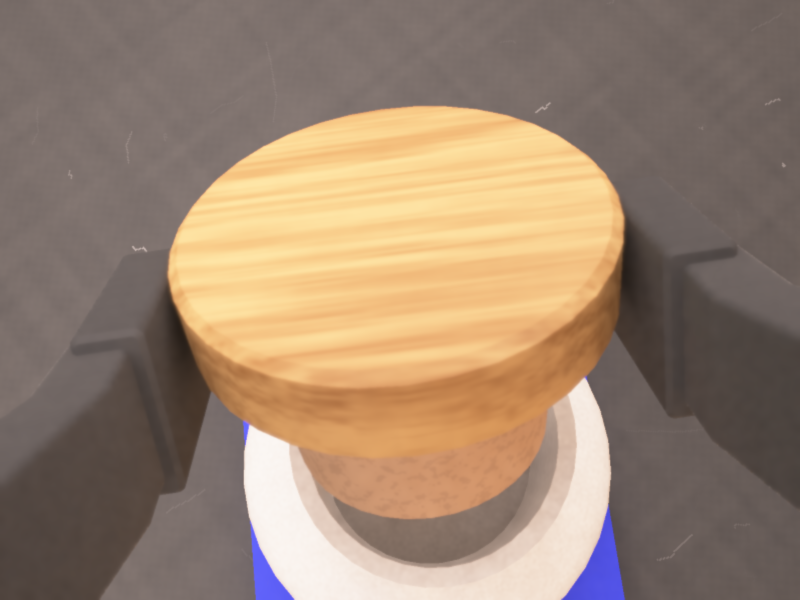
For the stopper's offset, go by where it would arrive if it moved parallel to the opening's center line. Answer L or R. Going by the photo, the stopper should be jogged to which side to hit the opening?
R
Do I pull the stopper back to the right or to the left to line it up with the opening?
right
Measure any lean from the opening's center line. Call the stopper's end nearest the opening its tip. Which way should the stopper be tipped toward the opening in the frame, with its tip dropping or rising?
rising
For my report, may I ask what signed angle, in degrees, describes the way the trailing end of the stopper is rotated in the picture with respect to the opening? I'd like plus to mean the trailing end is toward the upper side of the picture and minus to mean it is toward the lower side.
+34.0°
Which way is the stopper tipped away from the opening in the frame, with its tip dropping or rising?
dropping
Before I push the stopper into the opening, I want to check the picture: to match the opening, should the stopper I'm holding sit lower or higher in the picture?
lower
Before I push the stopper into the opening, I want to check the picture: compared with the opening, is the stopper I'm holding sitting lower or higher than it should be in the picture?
higher
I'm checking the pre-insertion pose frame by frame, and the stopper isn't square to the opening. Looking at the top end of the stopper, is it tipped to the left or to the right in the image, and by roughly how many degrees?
To the left, about 6.2°
